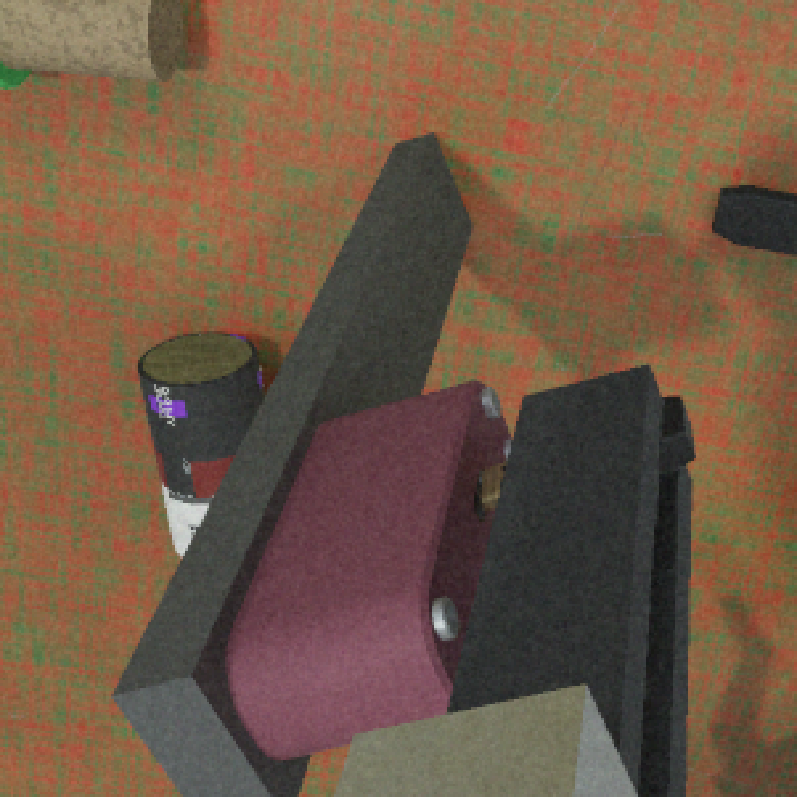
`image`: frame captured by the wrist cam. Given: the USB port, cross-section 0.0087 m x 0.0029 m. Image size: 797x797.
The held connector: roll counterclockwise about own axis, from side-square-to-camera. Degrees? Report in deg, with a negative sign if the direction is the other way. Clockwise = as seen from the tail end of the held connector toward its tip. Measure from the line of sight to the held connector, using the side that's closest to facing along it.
31
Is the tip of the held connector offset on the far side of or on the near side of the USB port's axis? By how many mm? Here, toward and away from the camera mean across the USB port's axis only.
far side, 0.6 mm
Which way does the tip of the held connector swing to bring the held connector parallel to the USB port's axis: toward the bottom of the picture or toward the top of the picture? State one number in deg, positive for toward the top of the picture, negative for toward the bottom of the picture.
2
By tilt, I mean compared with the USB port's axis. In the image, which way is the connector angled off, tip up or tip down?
Tip down
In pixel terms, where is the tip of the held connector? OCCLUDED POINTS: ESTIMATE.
[484, 490]
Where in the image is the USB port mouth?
[481, 495]
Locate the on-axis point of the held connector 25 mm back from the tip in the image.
[664, 434]
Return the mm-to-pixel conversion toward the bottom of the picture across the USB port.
7.6
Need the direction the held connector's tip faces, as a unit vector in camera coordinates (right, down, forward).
[-0.95, 0.30, 0.06]
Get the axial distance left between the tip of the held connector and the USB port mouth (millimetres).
0.4 mm
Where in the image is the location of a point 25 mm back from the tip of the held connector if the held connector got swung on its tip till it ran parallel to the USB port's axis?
[665, 441]
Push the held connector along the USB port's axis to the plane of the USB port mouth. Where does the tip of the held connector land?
[481, 490]
